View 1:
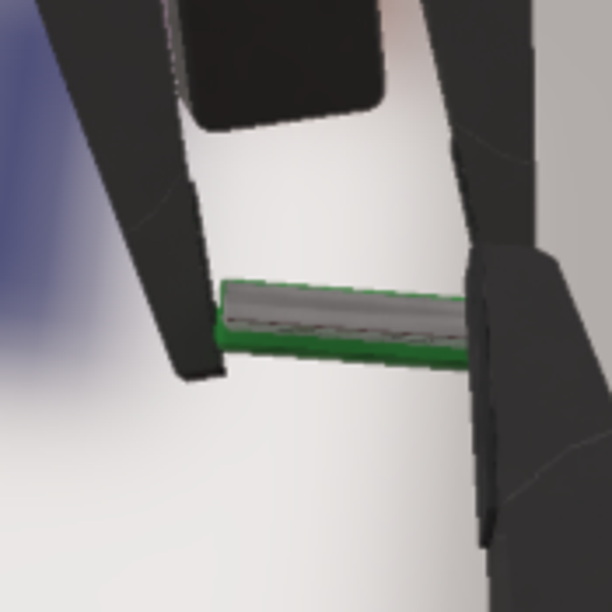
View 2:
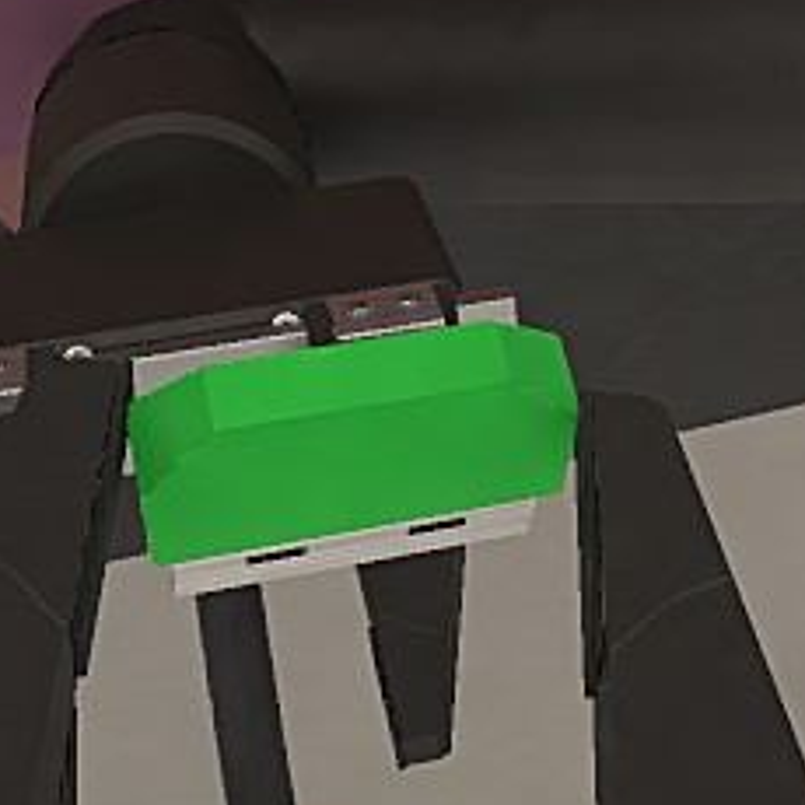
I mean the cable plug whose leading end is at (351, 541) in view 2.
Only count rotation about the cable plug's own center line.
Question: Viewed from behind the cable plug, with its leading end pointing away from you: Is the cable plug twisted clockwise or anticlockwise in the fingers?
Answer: anticlockwise
